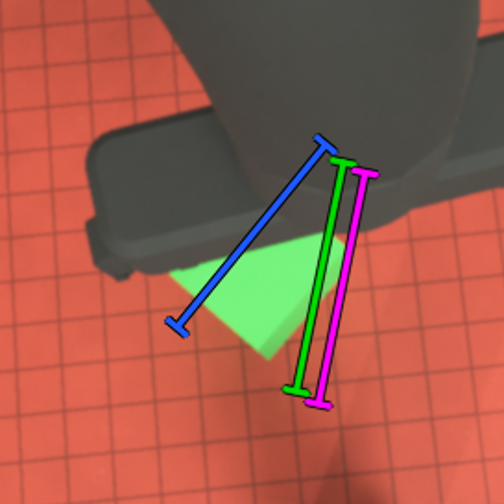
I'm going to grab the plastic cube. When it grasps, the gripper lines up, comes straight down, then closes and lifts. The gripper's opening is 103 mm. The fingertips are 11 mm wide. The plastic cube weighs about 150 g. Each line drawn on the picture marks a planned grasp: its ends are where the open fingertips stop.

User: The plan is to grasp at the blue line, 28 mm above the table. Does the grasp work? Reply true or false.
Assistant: true
